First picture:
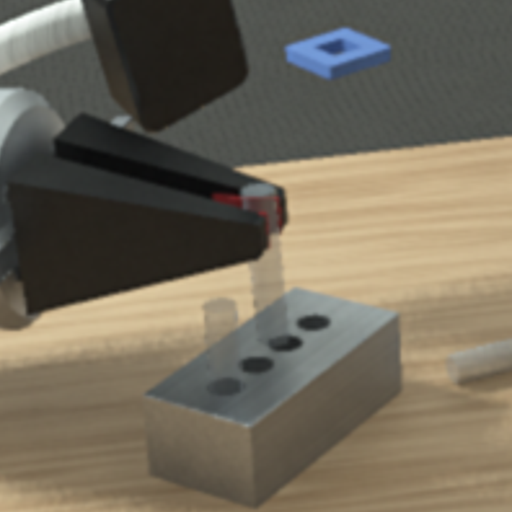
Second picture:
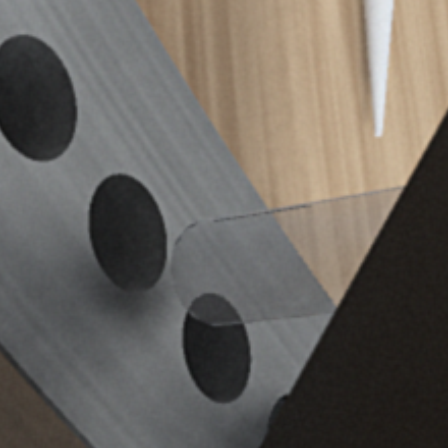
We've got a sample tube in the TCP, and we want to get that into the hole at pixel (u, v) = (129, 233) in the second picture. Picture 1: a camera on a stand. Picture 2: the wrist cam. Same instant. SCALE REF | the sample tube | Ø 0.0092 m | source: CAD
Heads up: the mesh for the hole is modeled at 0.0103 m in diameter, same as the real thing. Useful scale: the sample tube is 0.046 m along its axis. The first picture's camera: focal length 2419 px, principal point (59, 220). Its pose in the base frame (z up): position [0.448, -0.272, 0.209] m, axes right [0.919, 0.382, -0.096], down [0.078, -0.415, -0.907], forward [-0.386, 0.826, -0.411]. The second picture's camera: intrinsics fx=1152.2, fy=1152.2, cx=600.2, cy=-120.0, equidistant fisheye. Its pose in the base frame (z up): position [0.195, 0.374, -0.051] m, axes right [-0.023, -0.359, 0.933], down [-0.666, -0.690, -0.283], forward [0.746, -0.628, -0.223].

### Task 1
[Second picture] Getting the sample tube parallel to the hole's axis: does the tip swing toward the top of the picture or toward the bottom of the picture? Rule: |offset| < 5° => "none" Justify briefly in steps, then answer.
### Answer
Tip at (202, 273)
10 mm back along its center line: (296, 261)
If it were straight, that would be at (298, 257)
The difference has a component of 3.1 px toward the bottom of the picture
At about 12.21 px/mm, that's 3.1 / 12.21 = 0.3 mm
Its tail end leans asin(0.3 / 10) = 2° that way, so its tip points toward the top of the picture
Answer: none

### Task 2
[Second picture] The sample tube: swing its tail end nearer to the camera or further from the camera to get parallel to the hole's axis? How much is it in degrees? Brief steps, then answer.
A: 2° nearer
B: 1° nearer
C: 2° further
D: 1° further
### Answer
Tip at (202, 273)
10 mm back along its center line: (296, 261)
If it were straight, that would be at (298, 257)
The difference has a component of 2.1 px nearer to the camera
At about 6.46 px/mm, that's 2.1 / 6.46 = 0.3 mm
Its tail end leans asin(0.3 / 10) = 2° that way, so its tip points further from the camera
Answer: C

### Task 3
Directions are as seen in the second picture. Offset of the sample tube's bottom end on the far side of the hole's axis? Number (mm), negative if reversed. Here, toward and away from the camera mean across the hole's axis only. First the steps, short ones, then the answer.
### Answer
The second picture: tip at (202, 273), hole at (129, 233)
The first picture: tip at (273, 339), hole at (285, 343)
Let g be the gap along the axis, d the offset away from the second picture's camera, and s the offset downward in the second picture
s ≈ 4.4 mm
In the second picture it looks 5.5 mm out along the axis: 0.77 g + 0.64 d - 0.02 s = 5.5
In the first picture it looks 1.2 mm out along the axis: 0.89 g - 0.45 d - 0.13 s = 1.2
Solving: g = 4.0 mm, d = 3.9 mm
Answer: 3.9
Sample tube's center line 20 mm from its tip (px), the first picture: (267, 276)
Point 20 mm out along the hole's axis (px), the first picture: (281, 281)
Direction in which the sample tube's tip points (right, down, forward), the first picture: [0.13, 0.91, 0.39]
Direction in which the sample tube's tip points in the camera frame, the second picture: [-0.93, 0.26, 0.26]
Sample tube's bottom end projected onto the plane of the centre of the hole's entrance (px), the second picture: (166, 279)
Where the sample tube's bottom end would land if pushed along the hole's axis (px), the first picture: (274, 352)

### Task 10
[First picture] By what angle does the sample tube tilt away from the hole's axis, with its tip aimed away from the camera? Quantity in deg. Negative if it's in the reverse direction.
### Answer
-1
